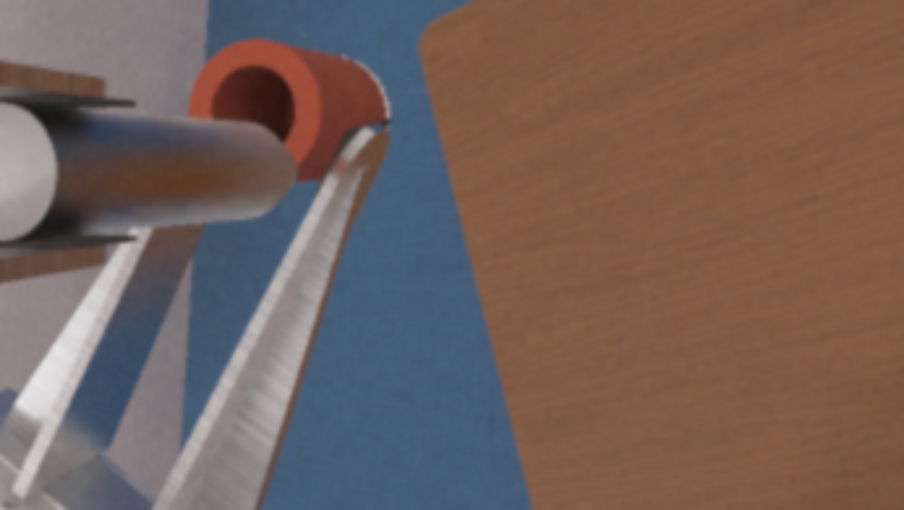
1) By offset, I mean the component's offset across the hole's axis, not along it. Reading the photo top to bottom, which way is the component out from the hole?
Toward the bottom
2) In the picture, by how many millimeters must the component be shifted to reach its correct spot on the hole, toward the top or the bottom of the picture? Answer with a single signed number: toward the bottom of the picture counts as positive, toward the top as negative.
-10 mm
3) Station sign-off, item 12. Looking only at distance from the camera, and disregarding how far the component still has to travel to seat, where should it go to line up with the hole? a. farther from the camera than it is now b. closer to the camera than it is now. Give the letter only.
a
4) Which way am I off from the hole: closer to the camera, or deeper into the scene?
Closer to the camera.
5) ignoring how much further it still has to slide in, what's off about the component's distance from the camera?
it's too close
